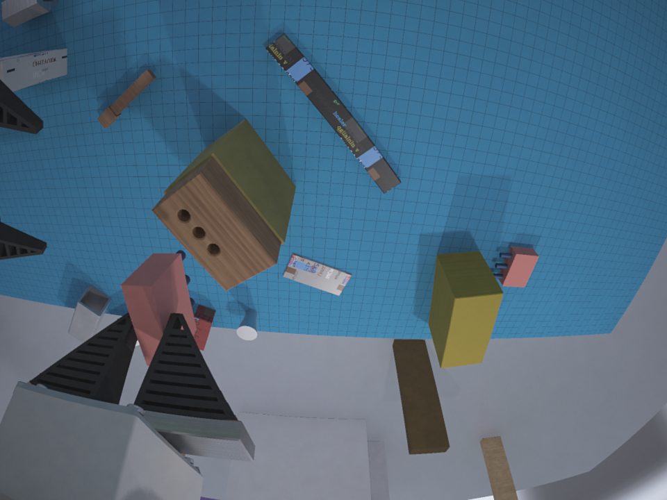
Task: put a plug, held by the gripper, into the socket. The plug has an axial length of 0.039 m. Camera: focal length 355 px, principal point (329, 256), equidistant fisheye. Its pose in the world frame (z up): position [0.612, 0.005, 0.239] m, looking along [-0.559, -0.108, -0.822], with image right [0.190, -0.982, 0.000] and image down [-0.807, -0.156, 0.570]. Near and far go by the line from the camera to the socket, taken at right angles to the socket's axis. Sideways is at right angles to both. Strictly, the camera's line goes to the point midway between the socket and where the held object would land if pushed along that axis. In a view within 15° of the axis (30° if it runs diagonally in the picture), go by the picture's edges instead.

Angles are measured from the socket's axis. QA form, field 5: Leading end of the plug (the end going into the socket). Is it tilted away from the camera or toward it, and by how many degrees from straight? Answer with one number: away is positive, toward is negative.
7°
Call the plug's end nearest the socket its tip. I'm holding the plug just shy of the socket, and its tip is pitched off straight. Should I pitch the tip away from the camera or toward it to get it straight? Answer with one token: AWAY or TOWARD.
TOWARD
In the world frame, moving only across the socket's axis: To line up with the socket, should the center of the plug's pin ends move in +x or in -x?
+x
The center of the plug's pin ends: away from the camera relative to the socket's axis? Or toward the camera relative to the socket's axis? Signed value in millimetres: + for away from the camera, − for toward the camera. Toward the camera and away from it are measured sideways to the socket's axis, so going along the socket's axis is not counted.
3
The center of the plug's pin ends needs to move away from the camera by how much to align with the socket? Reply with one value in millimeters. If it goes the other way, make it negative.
-3
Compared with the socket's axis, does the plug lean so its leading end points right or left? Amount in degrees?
right, 7 degrees
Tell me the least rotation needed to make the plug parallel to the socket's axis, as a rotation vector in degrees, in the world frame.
[3, -9, 0]
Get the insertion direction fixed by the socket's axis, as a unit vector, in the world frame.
[0.00, 0.00, -1.00]
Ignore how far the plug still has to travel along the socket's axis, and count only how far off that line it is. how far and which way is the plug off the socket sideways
5 mm right
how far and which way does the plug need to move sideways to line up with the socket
5 mm left
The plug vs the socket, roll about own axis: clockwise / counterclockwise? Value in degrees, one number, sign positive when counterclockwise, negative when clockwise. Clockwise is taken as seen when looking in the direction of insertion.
-32
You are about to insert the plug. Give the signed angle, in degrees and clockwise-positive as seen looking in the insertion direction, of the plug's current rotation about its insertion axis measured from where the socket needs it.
+32°
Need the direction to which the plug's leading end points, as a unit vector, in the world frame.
[-0.16, -0.06, -0.99]
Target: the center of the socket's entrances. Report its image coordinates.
(198, 233)
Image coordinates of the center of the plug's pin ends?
(185, 279)
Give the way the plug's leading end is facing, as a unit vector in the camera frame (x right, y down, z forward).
[0.03, -0.42, 0.91]
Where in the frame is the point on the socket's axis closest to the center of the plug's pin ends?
(178, 269)
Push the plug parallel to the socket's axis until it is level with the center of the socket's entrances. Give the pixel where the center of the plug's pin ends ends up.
(204, 242)
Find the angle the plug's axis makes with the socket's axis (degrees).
10 degrees
